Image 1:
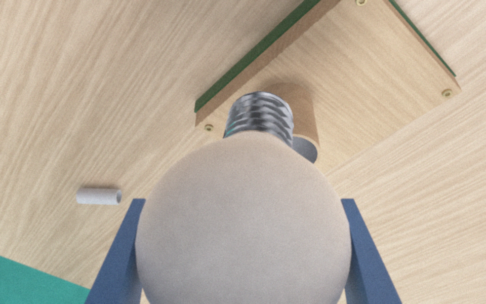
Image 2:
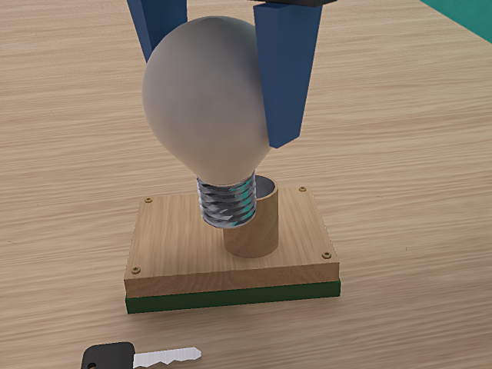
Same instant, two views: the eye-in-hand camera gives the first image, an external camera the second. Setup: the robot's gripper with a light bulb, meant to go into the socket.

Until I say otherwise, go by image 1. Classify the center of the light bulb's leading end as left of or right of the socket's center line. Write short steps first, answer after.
Leading end at (261, 117), socket at (287, 156)
Gap along the axis ≈ 3.2 mm
Pushed straight in, it lands at (260, 111)
Its miss has a component of 23.5 px left
Scale that way ≈ 2.36 px/mm
Offset = 23.5 / 2.36 = 10.0 mm
Final answer: left

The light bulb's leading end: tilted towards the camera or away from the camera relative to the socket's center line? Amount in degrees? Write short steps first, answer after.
If it were straight, the light bulb would be seen about 44° from end-on
It's seen about 36° from end-on
Its back end leans 44 - 36 = 8° towards the camera, so its leading end points away from the camera
Final answer: 8° away

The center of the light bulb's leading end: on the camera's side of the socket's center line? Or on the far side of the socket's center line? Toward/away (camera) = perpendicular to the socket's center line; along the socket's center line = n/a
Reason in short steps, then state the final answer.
Image 1: leading end at (261, 117), socket at (287, 156)
Image 2: leading end at (228, 211), socket at (249, 186)
Let g be the gap along the axis, d the offset away from image 1's camera, and s the offset to the right in image 1
s ≈ -10.0 mm
In image 1 it looks -16.4 mm out along the axis: 0.76 g + 0.65 d + 0.02 s = -16.4
In image 2 it looks -9.7 mm across the axis (right is positive): 0.61 d - 0.79 s = -9.7
Solving: g = 3.4 mm, d = -28.9 mm
Final answer: camera's side

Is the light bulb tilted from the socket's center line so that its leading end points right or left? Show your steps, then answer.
Leading end at (261, 117)
50 mm back along its center line: (247, 215)
If it were straight, that would be at (265, 229)
The difference has a component of 16.7 px left
At about 3.29 px/mm, that's 16.7 / 3.29 = 5.1 mm
Its back end leans asin(5.1 / 50) = 6° that way, so its leading end points right
Final answer: right

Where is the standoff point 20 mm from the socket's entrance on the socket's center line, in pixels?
(291, 193)

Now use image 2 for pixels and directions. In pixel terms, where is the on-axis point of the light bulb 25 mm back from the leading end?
(224, 167)

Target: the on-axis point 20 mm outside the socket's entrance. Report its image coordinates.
(247, 150)

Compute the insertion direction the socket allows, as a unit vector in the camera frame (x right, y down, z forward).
[0.04, 0.88, 0.47]

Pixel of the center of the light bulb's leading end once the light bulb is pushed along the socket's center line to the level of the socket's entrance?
(229, 217)
